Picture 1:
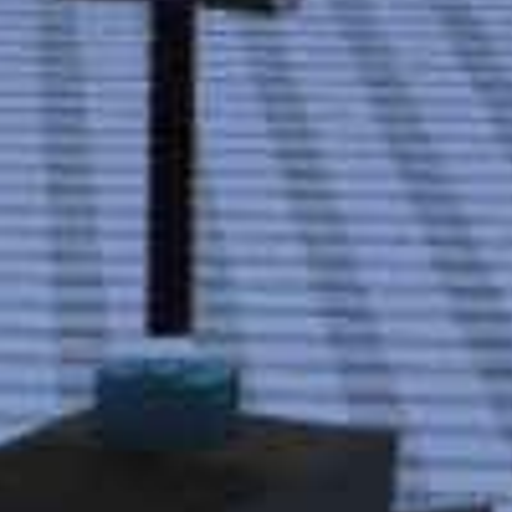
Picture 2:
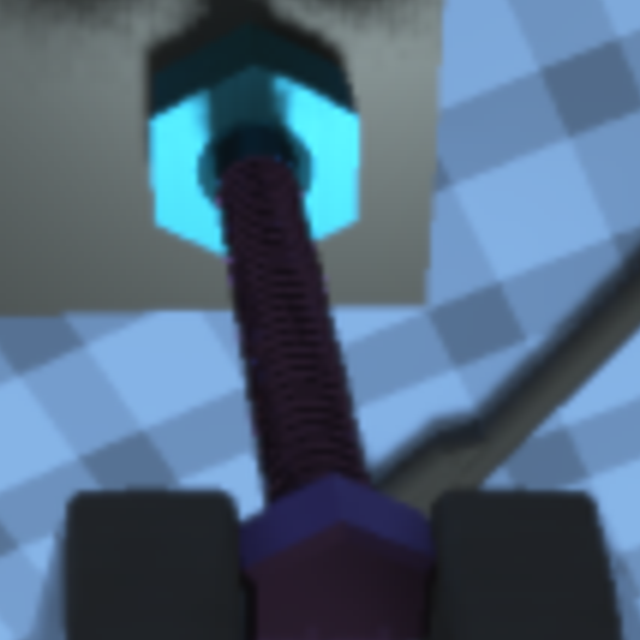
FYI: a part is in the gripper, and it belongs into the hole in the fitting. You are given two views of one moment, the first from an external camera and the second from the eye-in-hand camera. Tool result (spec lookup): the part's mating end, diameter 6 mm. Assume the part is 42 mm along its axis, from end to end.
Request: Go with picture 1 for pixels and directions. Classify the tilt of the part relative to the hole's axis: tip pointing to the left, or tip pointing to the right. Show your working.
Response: Tip at [168, 333]
30 mm back along its center line: [172, 69]
If it were straight, that would be at [186, 70]
The difference has a component of 14.2 px to the left
At about 9.04 px/mm, that's 14.2 / 9.04 = 1.6 mm
Its rear end leans asin(1.6 / 30) = 3° that way, so its tip points to the right
=> right
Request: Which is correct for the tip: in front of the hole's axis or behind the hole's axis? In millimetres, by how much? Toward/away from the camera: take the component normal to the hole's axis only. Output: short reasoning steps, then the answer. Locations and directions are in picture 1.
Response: Picture 1: tip at [168, 333], hole at [169, 369]
Picture 2: tip at [258, 191], hole at [255, 170]
Let g be the gap along the axis, d the offset away from picture 1's camera, and s the offset to the right in picture 1
s ≈ -0.3 mm
In picture 1 it looks 4.1 mm out along the axis: 0.98 g + 0.21 d = 4.1
In picture 2 it looks 1.4 mm out along the axis: 0.47 g + 0.83 d + 0.3 s = 1.4
Solving: g = 4.3 mm, d = -0.7 mm
=> in front, 0.7 mm
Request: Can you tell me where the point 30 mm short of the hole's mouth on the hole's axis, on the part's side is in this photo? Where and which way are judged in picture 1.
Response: [186, 107]
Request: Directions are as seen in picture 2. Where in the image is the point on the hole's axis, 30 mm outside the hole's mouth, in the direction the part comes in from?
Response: [275, 421]
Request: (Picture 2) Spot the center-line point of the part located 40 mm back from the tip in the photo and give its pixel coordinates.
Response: [333, 579]
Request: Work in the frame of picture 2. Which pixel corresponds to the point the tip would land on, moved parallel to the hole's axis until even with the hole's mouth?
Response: [255, 162]
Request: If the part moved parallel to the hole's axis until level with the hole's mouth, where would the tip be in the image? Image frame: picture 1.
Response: [166, 370]
